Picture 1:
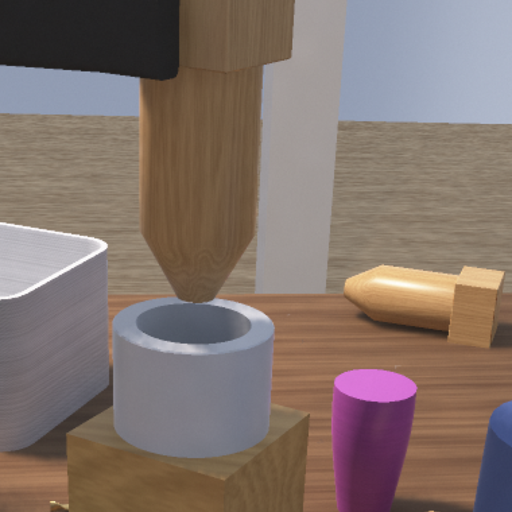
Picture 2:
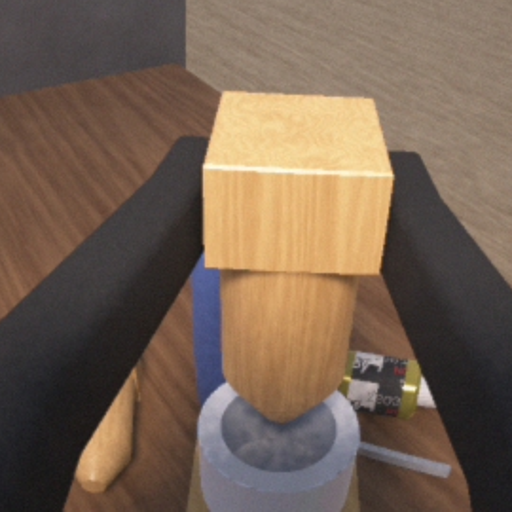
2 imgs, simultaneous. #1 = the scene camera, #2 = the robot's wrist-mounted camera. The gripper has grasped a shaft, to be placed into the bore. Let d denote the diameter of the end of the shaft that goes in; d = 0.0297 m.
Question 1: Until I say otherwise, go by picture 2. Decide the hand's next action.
Shift the shaft 1 mm toward the camera. Then slide it straight in.
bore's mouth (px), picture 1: [193, 322]
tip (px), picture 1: [195, 296]
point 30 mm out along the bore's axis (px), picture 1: [196, 211]
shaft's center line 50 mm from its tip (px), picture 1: [200, 100]
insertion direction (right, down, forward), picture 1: [-0.05, 0.88, 0.47]
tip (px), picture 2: [280, 407]
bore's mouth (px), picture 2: [278, 426]
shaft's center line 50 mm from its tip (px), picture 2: [290, 261]
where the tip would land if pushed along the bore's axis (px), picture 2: [279, 424]
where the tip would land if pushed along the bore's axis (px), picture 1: [195, 323]
